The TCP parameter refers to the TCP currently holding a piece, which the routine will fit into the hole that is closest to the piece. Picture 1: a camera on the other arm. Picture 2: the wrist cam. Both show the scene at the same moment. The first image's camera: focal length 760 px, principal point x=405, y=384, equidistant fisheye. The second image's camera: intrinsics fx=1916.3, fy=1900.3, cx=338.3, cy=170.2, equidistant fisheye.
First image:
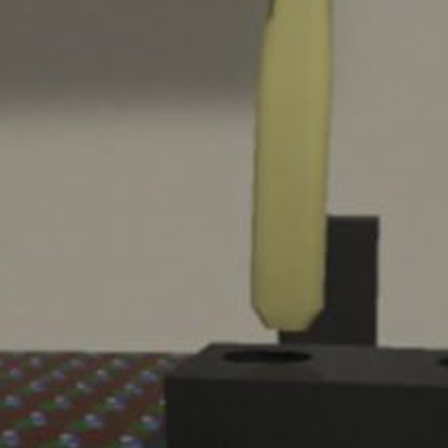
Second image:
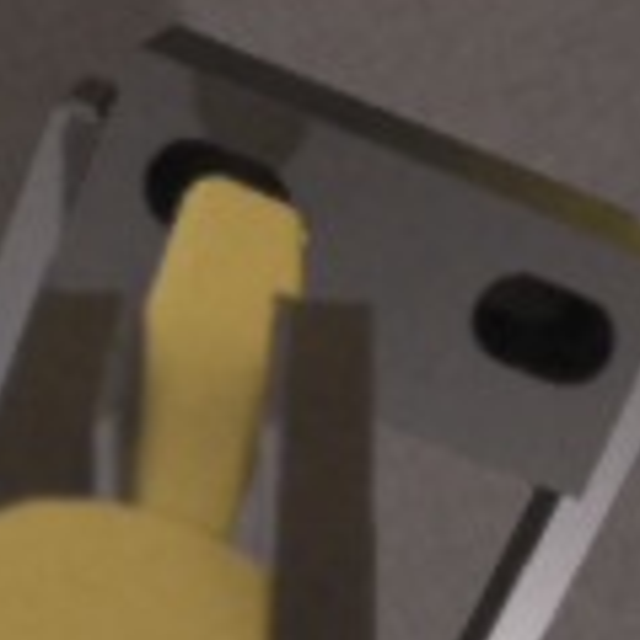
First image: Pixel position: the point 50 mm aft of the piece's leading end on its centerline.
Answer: x=297, y=45

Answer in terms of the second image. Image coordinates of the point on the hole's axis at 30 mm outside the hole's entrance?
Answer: x=194, y=244

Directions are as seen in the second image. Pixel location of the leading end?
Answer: x=244, y=214

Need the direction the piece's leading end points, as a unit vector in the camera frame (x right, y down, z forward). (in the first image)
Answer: [-0.06, 0.95, 0.30]

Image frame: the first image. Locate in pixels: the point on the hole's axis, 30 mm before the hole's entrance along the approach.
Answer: x=266, y=189

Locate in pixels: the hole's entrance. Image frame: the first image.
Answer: x=266, y=356

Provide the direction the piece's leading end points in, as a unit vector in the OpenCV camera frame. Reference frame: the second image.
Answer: [0.00, -0.20, 0.98]

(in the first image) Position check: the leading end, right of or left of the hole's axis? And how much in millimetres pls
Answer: right, 3.5 mm

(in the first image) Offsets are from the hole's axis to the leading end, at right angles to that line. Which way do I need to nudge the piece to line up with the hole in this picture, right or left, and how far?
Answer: Left, 3.5 mm

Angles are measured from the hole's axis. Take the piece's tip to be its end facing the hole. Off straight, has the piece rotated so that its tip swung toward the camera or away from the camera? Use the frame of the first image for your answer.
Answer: Away from the camera

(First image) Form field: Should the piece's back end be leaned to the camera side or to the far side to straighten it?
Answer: The back end should be leaned 4° to the far side.

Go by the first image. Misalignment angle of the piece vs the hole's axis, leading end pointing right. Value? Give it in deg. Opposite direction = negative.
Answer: -1

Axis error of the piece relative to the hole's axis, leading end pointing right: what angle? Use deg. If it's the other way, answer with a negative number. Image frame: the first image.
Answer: -1

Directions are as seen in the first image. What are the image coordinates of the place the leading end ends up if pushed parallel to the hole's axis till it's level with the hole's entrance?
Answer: x=286, y=356

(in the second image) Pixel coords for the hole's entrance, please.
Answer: x=216, y=196

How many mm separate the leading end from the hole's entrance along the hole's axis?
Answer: 5.4 mm

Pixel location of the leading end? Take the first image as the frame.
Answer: x=286, y=327

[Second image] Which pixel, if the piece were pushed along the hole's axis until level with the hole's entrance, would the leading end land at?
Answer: x=247, y=206

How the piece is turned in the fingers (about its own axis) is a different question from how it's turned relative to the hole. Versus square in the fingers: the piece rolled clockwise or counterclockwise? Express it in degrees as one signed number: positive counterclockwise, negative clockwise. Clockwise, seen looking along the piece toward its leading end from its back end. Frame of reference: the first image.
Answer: -22
